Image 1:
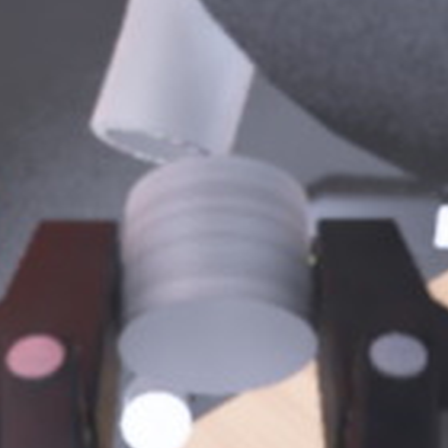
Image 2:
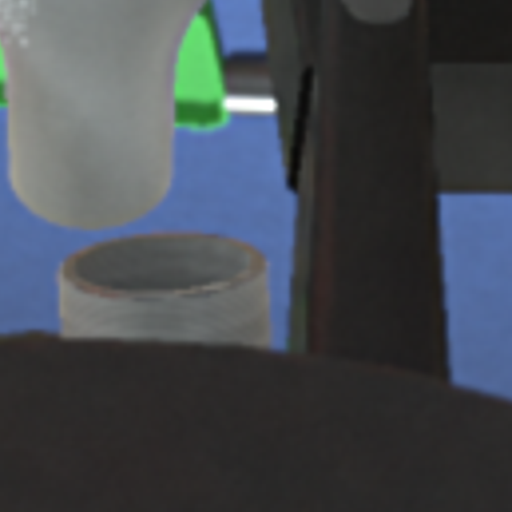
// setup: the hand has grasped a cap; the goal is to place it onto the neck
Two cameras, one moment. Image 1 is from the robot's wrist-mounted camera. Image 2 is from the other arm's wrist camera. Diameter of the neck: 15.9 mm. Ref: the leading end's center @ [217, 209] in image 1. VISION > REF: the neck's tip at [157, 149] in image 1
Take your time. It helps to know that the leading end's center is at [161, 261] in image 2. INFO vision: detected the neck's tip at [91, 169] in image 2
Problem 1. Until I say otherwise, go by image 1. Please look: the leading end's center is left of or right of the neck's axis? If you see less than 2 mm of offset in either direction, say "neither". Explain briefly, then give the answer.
Leading end at [217, 209], neck at [157, 149]
Gap along the axis ≈ 5.3 mm
Pushed straight on, it lands at [231, 164]
Its miss has a component of 75.1 px right
Scale that way ≈ 8.86 px/mm
Offset = 75.1 / 8.86 = 8.5 mm
=> right

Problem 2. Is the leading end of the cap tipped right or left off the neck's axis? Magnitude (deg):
left, 13°

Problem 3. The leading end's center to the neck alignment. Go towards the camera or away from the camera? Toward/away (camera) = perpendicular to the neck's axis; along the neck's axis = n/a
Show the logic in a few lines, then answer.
Image 1: leading end at [217, 209], neck at [157, 149]
Image 2: leading end at [161, 261], neck at [91, 169]
Let g be the gap along the axis, d the offset away from image 1's camera, and s the offset to the right in image 1
s ≈ 8.5 mm
In image 1 it looks 4.3 mm out along the axis: 0.98 g + 0.2 d - 0.01 s = 4.3
In image 2 it looks 8.4 mm out along the axis: 0.72 g - 0.66 d + 0.22 s = 8.4
Solving: g = 5.3 mm, d = -4.1 mm
=> away

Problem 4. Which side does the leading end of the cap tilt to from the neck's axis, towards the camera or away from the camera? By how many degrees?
away, 28°
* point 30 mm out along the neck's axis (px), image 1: [76, 404]
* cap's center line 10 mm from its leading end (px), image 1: [217, 286]
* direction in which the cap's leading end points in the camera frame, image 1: [-0.01, -0.80, 0.61]
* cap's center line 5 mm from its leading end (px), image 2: [165, 315]
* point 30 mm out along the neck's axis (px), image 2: [91, 377]
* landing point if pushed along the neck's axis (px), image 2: [163, 220]
